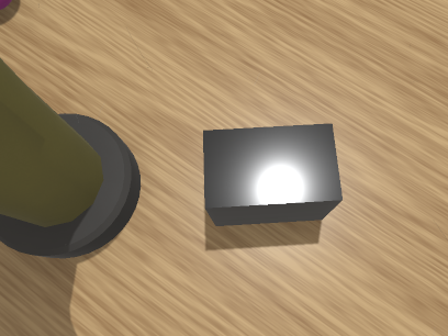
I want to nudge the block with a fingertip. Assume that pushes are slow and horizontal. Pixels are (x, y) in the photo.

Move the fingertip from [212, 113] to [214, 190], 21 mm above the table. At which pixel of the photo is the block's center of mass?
[268, 179]

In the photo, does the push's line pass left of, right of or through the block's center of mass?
Left of it

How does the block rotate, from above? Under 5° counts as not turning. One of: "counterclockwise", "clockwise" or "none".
counterclockwise
